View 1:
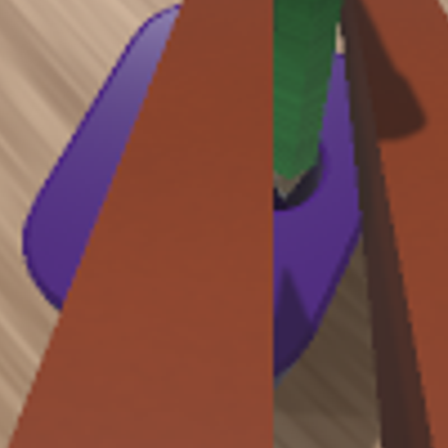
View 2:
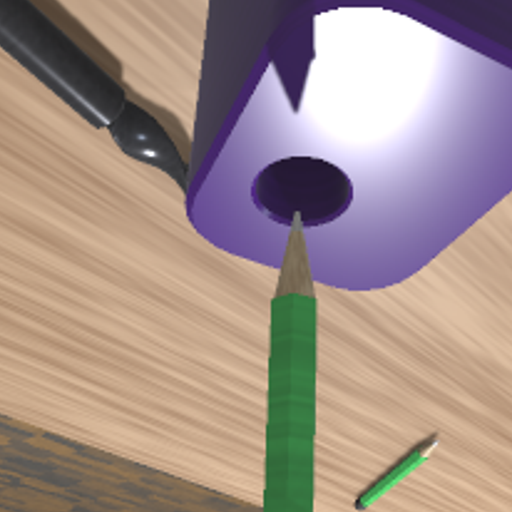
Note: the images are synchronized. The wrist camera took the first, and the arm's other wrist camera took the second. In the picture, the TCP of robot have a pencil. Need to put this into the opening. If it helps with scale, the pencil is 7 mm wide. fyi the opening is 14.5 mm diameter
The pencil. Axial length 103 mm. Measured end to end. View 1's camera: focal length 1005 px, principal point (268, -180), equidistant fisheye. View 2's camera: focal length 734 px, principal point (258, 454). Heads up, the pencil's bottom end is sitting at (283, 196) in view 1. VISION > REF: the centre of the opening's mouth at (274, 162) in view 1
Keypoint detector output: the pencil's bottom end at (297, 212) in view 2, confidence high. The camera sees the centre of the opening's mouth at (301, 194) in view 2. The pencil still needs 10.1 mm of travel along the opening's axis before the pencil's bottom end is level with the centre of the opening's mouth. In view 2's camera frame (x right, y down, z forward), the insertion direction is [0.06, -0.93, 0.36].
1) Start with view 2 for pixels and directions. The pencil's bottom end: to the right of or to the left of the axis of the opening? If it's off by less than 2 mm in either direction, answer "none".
none
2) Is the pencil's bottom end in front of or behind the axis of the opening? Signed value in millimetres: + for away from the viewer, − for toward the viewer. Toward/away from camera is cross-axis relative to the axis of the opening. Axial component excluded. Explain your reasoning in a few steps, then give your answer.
View 2: leading end at (297, 212), opening at (301, 194)
View 1: leading end at (283, 196), opening at (274, 162)
Let g be the gap along the axis, d the offset away from view 2's camera, and s the offset to the right in view 2
s ≈ -0.5 mm
In view 2 it looks 2.5 mm out along the axis: 0.76 g + 0.65 d = 2.5
In view 1 it looks -4.2 mm out along the axis: 0.31 g + 0.93 d - 0.18 s = -4.2
Solving: g = 10.1 mm, d = -8.0 mm
=> -8.0
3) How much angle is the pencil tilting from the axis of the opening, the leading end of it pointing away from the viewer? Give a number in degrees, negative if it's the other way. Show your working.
If it were straight, the pencil would be seen about 51° from end-on
It's seen about 57° from end-on
Its back end leans 57 - 51 = 6° away from the viewer, so its leading end points toward the viewer
=> -6
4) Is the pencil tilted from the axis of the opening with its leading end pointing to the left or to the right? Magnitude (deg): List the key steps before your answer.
Leading end at (297, 212)
30 mm back along its center line: (291, 416)
If it were straight, that would be at (286, 406)
The difference has a component of 5.3 px to the right
At about 7.82 px/mm, that's 5.3 / 7.82 = 0.7 mm
Its back end leans asin(0.7 / 30) = 1° that way, so its leading end points to the left
=> left, 1 degree
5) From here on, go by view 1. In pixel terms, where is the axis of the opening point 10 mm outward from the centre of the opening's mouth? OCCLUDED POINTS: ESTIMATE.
(279, 140)
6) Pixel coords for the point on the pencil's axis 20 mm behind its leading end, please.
(291, 133)
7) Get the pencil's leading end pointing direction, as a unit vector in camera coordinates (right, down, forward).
[-0.03, 0.68, 0.73]
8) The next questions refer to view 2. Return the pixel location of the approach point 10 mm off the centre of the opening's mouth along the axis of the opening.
(299, 247)
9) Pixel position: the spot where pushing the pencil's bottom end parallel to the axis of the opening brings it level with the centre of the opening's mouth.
(300, 156)
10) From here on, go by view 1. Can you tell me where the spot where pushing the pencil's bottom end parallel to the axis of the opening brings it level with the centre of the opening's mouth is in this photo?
(278, 214)
